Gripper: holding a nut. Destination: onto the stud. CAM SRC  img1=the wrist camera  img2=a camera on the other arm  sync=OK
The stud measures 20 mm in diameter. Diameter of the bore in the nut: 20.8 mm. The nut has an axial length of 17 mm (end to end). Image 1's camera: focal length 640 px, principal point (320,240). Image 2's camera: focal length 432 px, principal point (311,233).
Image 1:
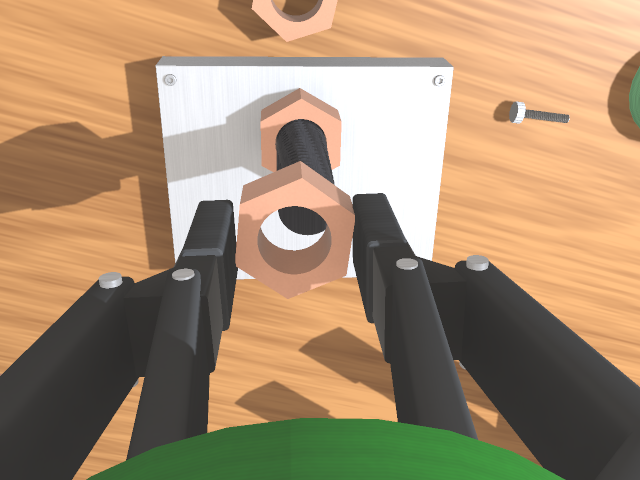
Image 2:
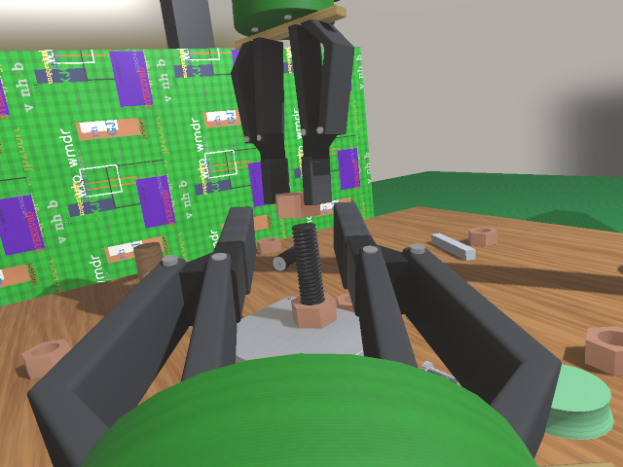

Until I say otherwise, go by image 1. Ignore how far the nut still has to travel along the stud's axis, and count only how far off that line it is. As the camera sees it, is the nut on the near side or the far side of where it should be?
the near side
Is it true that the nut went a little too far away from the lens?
No
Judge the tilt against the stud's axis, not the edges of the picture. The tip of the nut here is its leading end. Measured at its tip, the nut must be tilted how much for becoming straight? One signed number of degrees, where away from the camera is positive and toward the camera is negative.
-5°
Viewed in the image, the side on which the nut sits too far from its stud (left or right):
Left
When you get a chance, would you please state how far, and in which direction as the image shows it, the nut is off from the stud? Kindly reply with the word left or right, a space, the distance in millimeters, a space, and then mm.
left 5 mm
